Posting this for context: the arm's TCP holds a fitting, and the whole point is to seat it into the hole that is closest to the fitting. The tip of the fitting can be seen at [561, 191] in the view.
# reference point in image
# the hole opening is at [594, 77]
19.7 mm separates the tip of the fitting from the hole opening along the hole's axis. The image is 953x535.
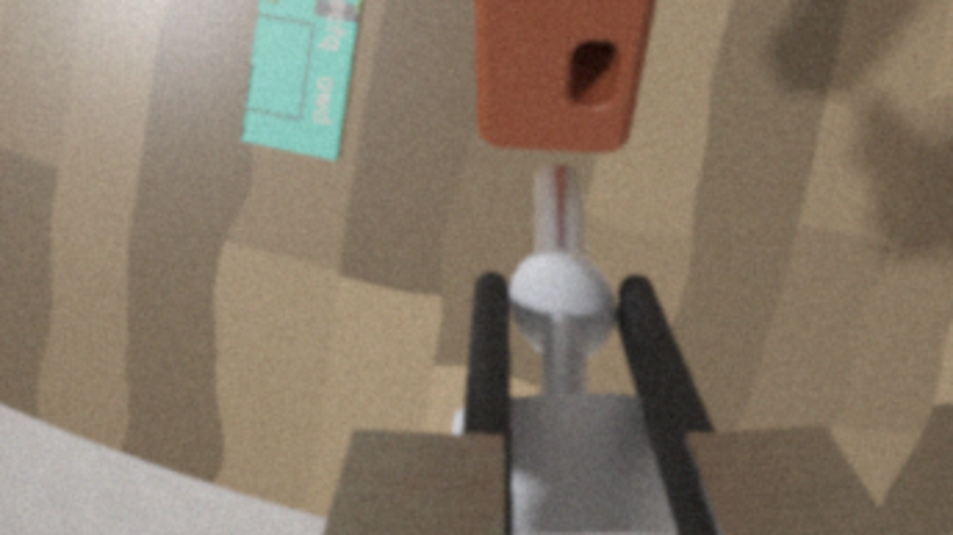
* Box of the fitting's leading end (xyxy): [536, 164, 585, 216]
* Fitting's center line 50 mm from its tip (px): [567, 488]
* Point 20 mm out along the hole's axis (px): [594, 174]
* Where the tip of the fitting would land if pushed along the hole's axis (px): [563, 98]
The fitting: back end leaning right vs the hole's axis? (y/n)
Yes
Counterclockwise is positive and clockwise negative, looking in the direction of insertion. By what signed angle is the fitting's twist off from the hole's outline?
+9°
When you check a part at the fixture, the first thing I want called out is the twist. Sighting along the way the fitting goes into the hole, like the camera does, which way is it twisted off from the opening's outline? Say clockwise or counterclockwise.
counterclockwise
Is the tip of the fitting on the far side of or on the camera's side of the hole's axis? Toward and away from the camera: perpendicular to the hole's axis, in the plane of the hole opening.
Far side
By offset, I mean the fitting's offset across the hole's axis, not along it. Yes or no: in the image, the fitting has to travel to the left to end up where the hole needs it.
No
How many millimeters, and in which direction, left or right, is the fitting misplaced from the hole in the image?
5 mm, left
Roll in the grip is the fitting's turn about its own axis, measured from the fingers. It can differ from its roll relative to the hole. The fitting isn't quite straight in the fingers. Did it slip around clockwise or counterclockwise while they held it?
It slipped around counterclockwise, 10 degrees.
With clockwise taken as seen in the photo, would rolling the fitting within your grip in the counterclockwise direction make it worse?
Yes
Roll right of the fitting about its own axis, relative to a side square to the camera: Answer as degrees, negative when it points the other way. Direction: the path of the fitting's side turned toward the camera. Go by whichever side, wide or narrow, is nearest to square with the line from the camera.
-5
